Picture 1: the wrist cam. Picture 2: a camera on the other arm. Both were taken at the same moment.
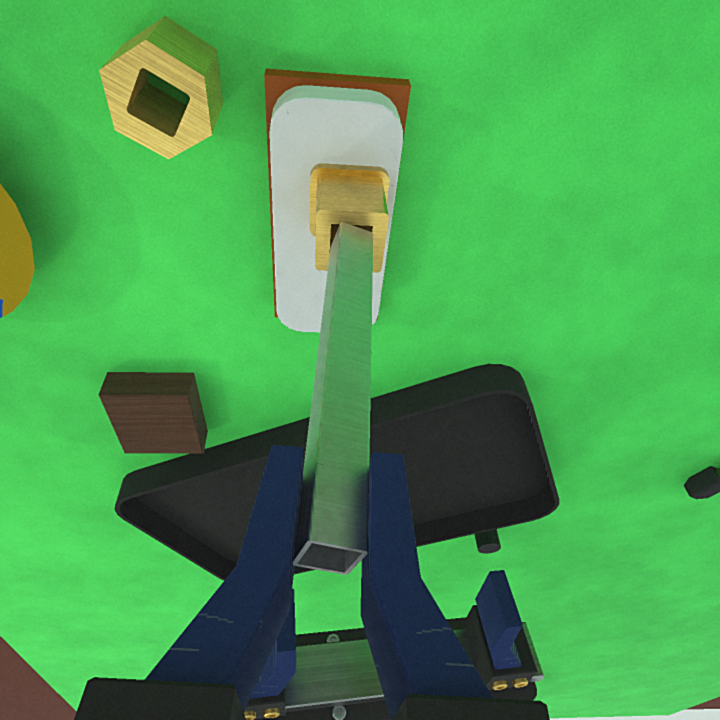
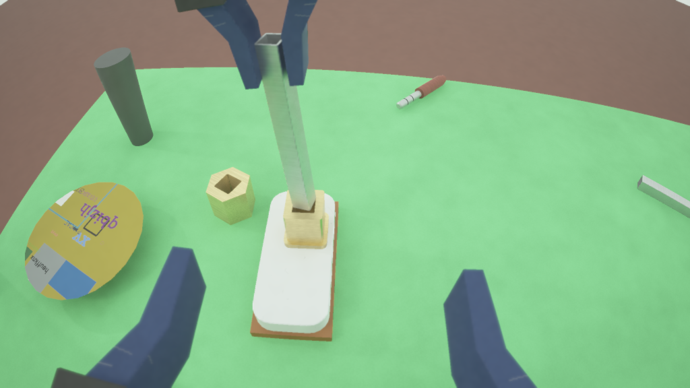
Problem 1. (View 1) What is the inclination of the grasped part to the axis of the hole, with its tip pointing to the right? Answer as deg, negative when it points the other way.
4
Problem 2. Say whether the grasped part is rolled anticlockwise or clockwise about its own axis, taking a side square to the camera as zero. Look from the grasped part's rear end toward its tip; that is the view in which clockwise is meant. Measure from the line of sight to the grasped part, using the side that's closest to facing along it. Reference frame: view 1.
Clockwise
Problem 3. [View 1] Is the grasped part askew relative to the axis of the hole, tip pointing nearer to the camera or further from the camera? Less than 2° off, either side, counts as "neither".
neither
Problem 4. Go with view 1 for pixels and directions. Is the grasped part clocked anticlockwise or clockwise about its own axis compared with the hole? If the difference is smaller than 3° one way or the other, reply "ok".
Clockwise
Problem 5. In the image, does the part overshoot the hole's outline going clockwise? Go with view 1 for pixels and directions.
Yes.
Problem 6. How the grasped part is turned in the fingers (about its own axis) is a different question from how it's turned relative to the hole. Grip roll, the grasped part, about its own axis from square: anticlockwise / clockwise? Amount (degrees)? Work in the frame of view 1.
16° clockwise
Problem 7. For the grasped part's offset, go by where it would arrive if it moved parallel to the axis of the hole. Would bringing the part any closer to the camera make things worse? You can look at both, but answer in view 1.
Yes
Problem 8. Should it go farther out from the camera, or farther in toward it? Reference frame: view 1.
Farther out from the camera, 0.9 mm.
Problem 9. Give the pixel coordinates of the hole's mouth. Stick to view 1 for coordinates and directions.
(350, 243)
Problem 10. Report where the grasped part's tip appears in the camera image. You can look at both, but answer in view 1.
(351, 241)
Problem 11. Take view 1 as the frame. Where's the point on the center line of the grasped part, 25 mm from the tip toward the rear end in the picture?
(347, 295)
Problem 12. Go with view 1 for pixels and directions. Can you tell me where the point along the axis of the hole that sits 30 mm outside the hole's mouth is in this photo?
(355, 310)
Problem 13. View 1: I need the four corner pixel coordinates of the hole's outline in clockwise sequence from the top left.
(330, 223), (373, 225), (369, 260), (329, 259)
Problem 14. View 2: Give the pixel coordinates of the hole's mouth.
(304, 203)
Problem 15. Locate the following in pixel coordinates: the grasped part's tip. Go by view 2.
(304, 201)
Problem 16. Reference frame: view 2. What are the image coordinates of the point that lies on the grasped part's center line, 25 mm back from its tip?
(297, 168)
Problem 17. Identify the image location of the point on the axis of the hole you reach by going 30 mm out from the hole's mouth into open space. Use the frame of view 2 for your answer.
(299, 162)
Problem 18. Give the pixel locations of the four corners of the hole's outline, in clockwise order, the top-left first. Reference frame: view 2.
(294, 195), (316, 195), (314, 213), (291, 212)
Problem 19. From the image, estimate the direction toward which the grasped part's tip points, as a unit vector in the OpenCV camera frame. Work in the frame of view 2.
[0.07, 0.66, 0.74]
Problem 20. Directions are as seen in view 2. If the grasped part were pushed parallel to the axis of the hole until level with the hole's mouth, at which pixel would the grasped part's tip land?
(304, 202)
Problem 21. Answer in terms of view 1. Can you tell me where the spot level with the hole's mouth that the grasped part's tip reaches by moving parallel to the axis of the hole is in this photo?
(351, 240)
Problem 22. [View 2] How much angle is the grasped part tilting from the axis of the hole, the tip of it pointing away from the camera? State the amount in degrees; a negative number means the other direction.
-1
